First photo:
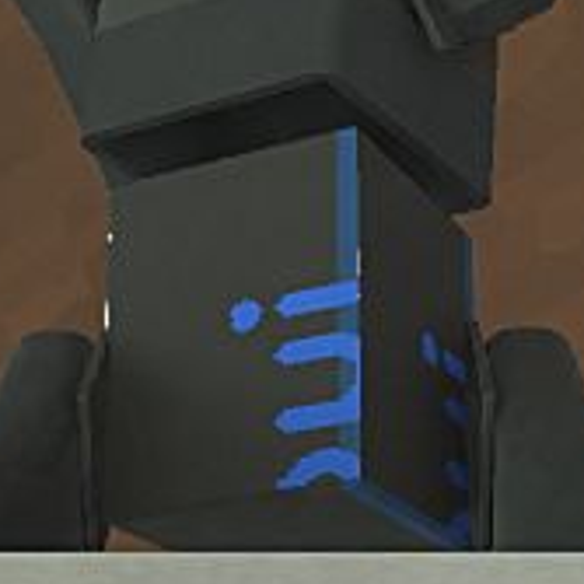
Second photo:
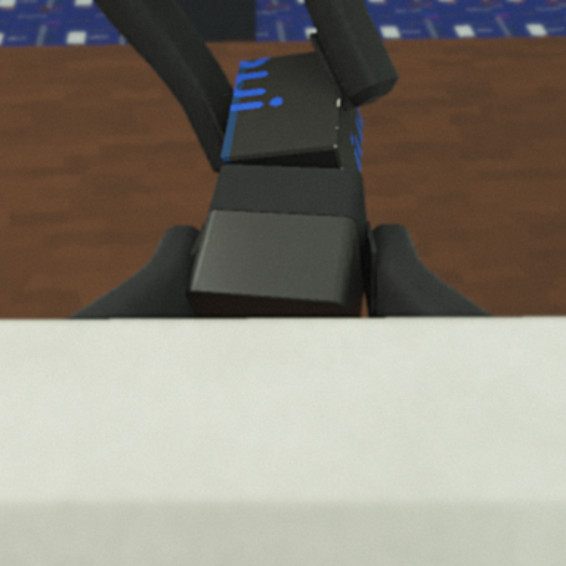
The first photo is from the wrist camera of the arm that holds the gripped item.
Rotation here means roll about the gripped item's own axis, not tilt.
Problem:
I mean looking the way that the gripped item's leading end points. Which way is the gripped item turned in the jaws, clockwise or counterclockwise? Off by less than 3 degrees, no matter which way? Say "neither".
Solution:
counterclockwise
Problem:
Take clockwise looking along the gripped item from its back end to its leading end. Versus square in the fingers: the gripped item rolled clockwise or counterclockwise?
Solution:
counterclockwise
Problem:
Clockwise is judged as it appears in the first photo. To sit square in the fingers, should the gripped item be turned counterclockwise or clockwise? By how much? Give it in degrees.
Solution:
clockwise, 26 degrees
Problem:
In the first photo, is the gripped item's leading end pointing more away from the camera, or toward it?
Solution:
away
